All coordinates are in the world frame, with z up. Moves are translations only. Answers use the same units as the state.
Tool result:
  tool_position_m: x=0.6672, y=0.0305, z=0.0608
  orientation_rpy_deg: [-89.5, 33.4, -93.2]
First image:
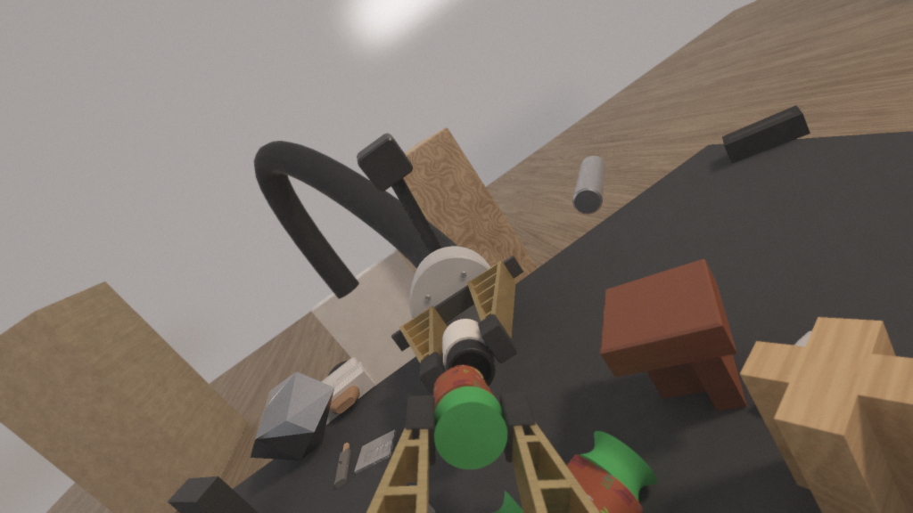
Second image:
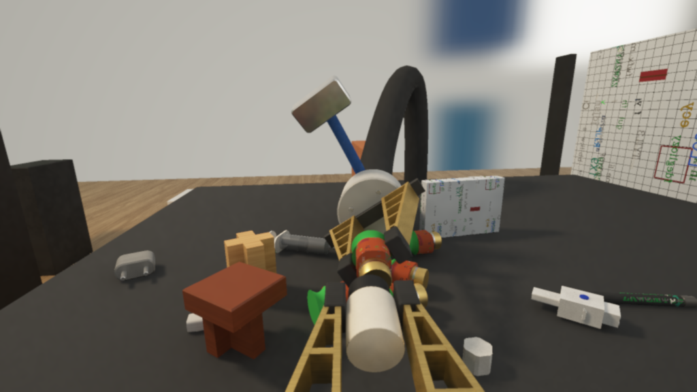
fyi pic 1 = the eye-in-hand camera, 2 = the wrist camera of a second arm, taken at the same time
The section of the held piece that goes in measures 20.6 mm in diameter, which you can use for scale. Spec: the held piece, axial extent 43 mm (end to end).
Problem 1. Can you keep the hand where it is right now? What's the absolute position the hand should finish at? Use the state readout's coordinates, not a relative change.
x=0.6672, y=0.0305, z=0.0608
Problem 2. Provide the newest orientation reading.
[-89.5, 33.4, -93.2]
